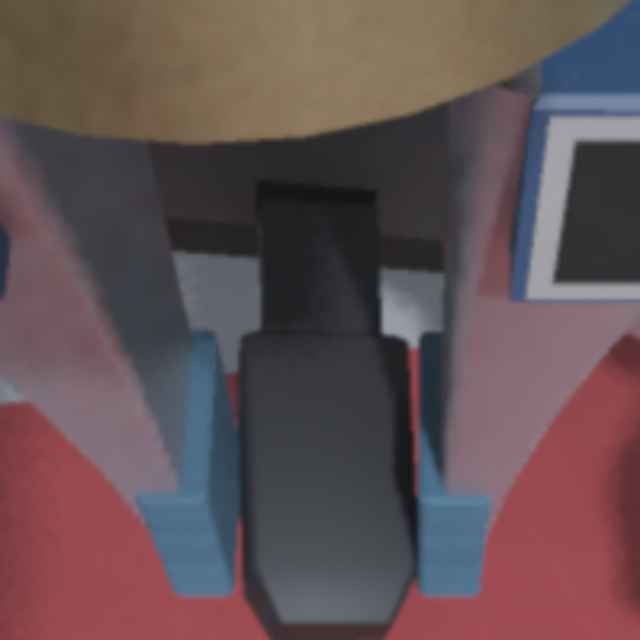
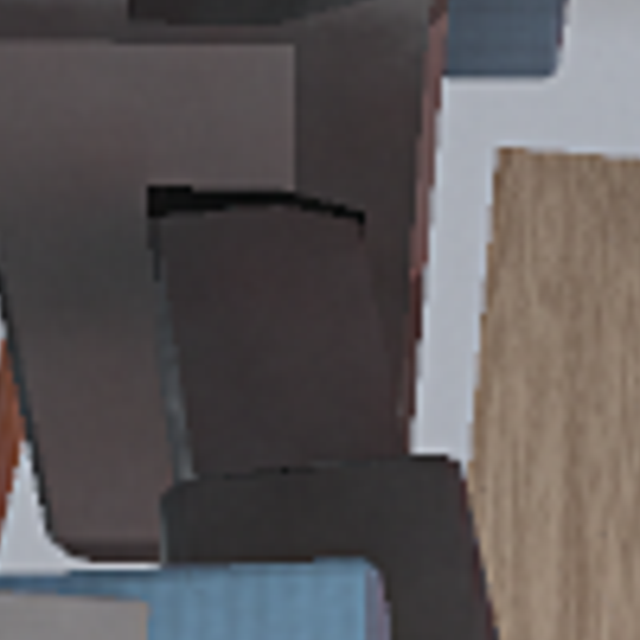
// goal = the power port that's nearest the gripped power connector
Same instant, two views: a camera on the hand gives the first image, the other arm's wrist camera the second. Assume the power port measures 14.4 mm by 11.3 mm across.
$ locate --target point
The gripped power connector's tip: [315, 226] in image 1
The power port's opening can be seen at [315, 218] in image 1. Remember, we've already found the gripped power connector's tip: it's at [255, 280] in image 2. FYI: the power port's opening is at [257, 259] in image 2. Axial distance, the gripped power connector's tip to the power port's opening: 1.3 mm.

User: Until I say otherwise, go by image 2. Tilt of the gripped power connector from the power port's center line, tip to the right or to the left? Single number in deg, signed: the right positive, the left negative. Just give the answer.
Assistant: -9

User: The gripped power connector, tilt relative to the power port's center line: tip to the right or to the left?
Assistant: left

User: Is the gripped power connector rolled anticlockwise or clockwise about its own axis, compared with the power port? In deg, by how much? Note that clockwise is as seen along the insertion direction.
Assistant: clockwise, 3 degrees

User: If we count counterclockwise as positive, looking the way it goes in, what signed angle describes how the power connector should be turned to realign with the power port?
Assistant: 3°

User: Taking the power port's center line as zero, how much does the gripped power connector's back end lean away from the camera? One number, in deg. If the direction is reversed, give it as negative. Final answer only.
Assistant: -4
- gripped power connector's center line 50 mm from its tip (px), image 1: [330, 625]
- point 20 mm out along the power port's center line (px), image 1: [310, 357]
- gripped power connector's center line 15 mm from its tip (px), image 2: [296, 521]
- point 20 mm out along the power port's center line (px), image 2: [249, 600]
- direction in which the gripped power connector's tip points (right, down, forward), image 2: [-0.17, -0.84, 0.52]
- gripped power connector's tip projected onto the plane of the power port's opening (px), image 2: [255, 259]
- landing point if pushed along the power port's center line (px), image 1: [315, 217]
